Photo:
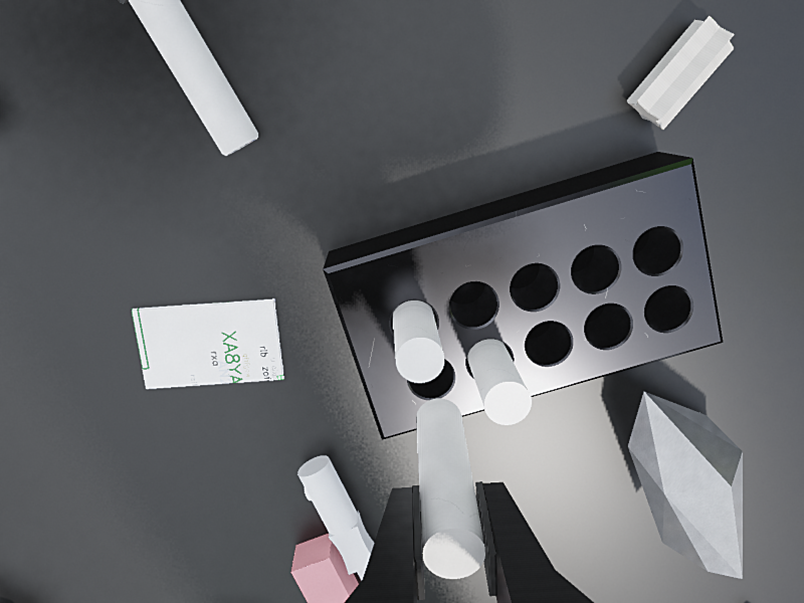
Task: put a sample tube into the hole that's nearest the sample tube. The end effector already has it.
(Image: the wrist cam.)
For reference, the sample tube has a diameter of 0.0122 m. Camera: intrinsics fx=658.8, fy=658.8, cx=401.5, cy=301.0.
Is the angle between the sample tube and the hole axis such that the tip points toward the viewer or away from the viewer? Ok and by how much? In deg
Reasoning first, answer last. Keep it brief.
Tip at (438, 416)
50 mm back along its center line: (453, 545)
If it were straight, that would be at (460, 533)
The difference has a component of 11.1 px away from the viewer
At about 4.31 px/mm, that's 11.1 / 4.31 = 2.6 mm
Its rear end leans asin(2.6 / 50) = 3° that way, so its tip points toward the viewer
Answer: Toward, 3°
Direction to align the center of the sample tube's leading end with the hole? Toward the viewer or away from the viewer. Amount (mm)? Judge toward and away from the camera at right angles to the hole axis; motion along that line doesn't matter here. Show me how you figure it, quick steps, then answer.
Tip at (438, 416), hole at (431, 378)
Gap along the axis ≈ 22.1 mm
Pushed straight in, it lands at (432, 383)
Its miss has a component of 5.1 px away from the viewer
Scale that way ≈ 3.06 px/mm
Offset = 5.1 / 3.06 = 1.7 mm
Answer: Toward, 1.7 mm
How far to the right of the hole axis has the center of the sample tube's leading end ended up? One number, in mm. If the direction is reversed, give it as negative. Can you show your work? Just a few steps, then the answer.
Tip at (438, 416), hole at (431, 378)
Gap along the axis ≈ 22.1 mm
Pushed straight in, it lands at (432, 383)
Its miss has a component of 0.0 px to the left
Scale that way ≈ 3.33 px/mm
Offset = 0.0 / 3.33 = 0.0 mm
Answer: 0.0
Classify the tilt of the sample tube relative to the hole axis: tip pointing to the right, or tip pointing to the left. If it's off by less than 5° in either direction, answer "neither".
neither
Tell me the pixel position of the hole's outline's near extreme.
(427, 357)
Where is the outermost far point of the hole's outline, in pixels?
(435, 398)
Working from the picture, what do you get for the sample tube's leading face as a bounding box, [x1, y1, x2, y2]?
[418, 398, 458, 434]
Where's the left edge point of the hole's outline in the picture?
(408, 382)
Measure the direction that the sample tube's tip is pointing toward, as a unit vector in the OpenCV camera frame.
[-0.01, -0.34, 0.94]
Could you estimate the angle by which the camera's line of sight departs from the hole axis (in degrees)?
24°
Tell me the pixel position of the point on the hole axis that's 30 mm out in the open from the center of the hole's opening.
(440, 425)
